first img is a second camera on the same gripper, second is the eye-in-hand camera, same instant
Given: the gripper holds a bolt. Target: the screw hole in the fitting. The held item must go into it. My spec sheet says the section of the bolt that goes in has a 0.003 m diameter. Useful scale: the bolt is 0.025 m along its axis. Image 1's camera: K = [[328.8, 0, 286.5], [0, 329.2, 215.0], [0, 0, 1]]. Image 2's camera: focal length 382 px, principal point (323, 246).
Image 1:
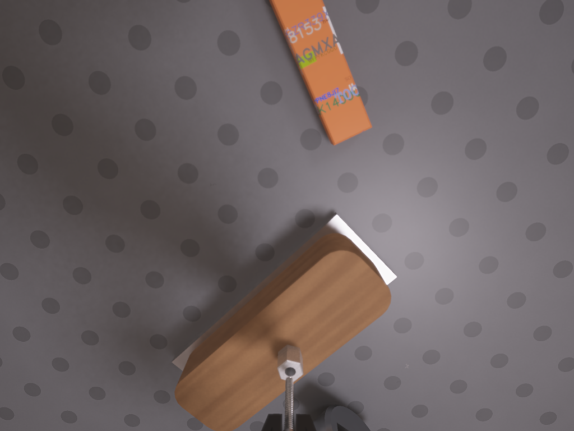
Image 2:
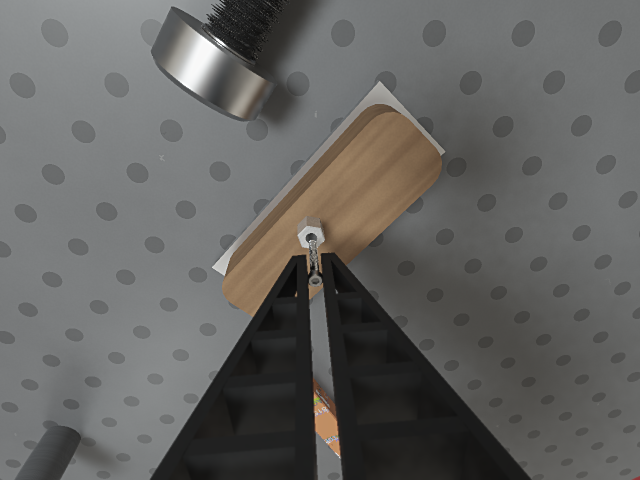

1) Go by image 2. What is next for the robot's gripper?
It's lined up and straight, so guide it straight in.
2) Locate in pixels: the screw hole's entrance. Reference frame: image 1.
(290, 371)
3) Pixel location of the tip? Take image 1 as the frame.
(289, 379)
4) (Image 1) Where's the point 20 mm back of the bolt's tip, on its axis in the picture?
(289, 426)
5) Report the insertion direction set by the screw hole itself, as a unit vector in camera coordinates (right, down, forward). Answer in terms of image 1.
[0.01, -0.28, 0.96]
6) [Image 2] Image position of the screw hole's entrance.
(311, 238)
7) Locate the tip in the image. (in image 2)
(312, 243)
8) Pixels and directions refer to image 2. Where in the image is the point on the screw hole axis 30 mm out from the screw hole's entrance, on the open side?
(314, 283)
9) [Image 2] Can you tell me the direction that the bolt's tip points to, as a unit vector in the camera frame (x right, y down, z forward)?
[-0.06, -0.47, 0.88]
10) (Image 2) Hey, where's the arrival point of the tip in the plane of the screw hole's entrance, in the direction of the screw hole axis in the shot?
(312, 238)
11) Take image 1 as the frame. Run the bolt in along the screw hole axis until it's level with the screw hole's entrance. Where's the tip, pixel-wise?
(289, 371)
